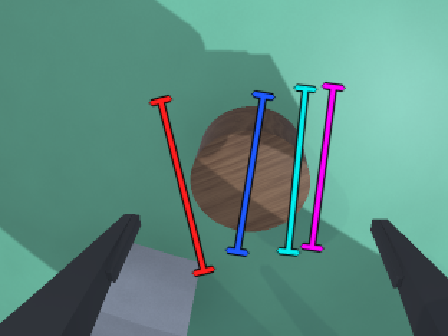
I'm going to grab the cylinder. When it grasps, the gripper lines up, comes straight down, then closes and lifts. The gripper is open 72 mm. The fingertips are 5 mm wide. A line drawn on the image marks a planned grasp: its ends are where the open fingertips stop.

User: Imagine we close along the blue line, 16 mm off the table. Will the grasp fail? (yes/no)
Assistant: no
